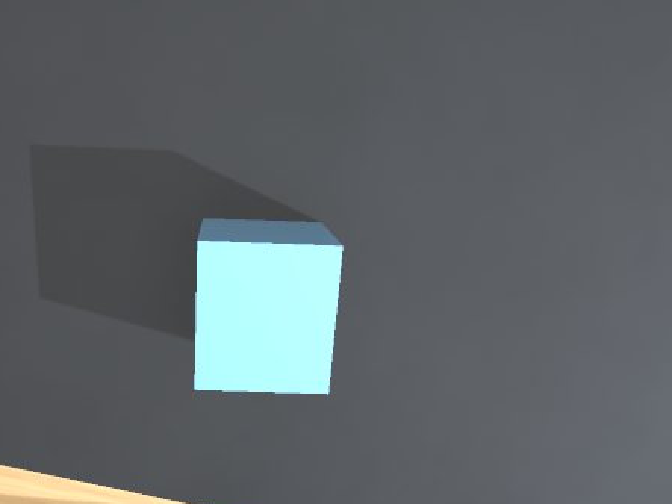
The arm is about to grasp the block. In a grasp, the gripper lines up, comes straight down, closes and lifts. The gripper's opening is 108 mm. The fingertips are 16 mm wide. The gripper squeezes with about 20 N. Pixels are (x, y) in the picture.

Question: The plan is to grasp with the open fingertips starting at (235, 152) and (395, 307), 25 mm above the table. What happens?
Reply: It slips out as the fingers close.
